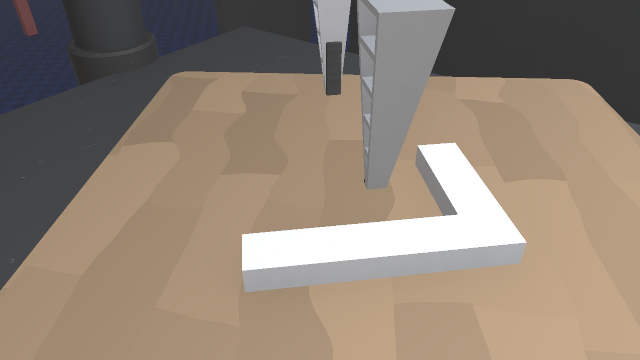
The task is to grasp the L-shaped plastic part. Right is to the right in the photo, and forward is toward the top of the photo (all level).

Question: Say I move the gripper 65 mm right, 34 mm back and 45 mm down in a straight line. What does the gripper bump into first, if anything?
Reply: The L-shaped plastic part
